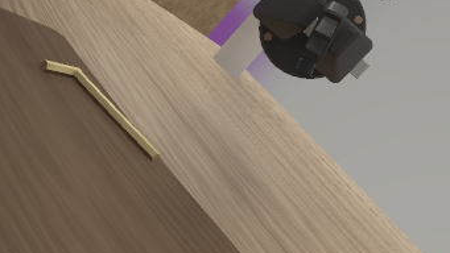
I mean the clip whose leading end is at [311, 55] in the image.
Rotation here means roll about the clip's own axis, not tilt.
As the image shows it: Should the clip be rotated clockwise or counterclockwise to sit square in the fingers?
Clockwise
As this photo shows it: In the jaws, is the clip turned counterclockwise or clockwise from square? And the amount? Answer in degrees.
16° counterclockwise
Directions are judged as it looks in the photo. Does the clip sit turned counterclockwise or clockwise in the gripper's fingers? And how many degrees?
16° counterclockwise
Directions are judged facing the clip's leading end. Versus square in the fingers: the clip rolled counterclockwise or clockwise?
Counterclockwise
